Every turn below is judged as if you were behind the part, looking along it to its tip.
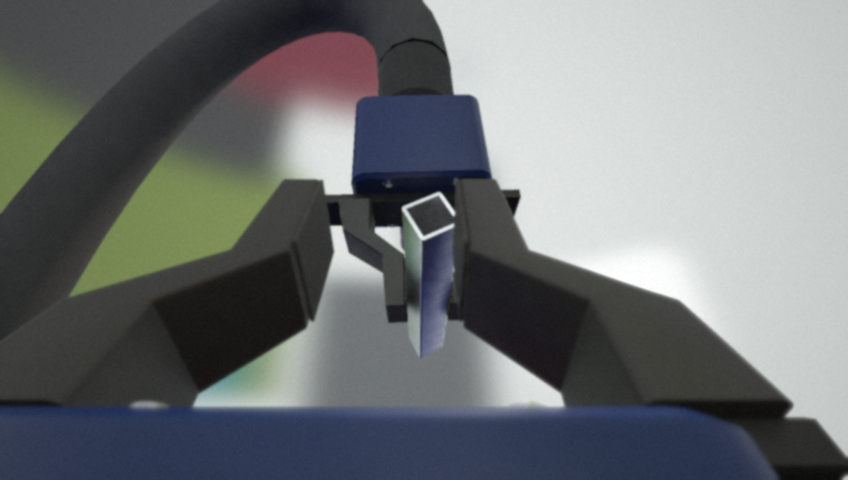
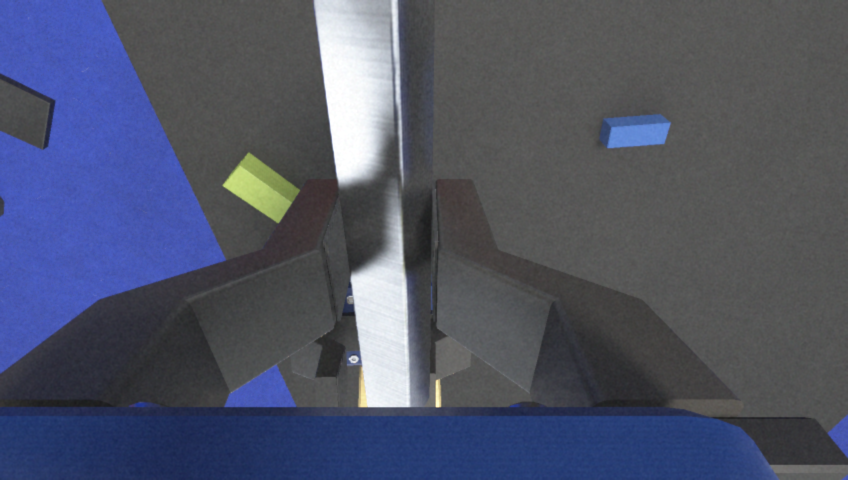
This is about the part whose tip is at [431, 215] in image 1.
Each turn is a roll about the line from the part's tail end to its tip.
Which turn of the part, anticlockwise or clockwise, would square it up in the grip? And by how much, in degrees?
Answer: 25° anticlockwise
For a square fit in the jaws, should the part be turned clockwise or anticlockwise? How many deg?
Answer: 25° anticlockwise
